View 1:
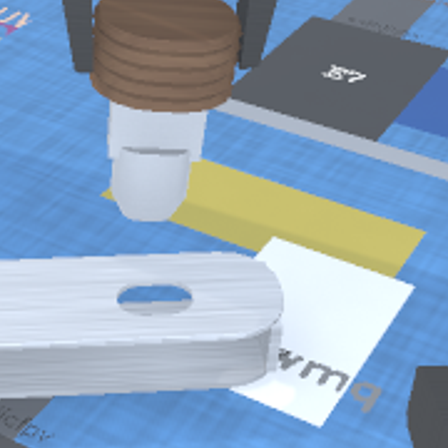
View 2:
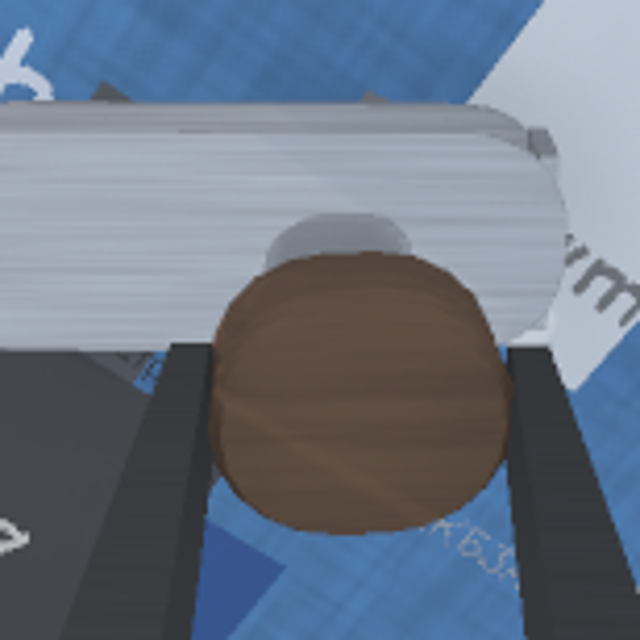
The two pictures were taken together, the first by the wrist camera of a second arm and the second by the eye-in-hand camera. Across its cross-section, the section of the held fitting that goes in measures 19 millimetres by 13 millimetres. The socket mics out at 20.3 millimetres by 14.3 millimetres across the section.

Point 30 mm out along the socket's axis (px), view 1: [156, 199]
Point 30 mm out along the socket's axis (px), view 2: [344, 336]
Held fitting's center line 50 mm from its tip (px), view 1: [168, 15]

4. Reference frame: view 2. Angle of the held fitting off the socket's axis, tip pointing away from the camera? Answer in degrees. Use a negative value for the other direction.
-1
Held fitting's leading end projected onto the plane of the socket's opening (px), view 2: [335, 202]
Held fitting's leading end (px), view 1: [146, 210]
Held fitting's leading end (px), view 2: [332, 251]
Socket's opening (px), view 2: [346, 257]

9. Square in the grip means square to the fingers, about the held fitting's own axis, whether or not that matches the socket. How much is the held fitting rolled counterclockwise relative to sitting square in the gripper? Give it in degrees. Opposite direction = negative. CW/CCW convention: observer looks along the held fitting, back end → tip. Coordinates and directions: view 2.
0
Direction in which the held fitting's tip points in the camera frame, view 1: [-0.10, 0.67, 0.74]

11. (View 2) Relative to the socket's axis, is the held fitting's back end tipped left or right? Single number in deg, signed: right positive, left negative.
5

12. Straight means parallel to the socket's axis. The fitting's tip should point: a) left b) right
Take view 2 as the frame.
b
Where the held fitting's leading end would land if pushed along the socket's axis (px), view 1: [146, 277]

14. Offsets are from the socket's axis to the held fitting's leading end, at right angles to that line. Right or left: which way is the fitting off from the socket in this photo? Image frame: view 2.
It's off to the left.

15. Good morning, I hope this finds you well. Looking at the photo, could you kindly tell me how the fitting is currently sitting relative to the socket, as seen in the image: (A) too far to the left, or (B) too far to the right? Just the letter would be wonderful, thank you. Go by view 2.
A

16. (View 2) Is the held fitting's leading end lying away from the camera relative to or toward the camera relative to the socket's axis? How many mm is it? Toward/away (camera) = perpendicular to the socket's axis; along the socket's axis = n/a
Toward, 9 mm

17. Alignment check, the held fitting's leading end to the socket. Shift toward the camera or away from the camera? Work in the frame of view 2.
Away
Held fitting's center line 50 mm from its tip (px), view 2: [364, 429]
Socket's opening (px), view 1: [155, 297]
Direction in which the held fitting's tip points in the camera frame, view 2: [-0.09, -0.48, 0.87]

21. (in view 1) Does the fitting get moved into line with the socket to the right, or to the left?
right

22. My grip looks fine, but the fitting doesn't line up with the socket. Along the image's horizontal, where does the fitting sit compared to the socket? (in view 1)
To the left of it.
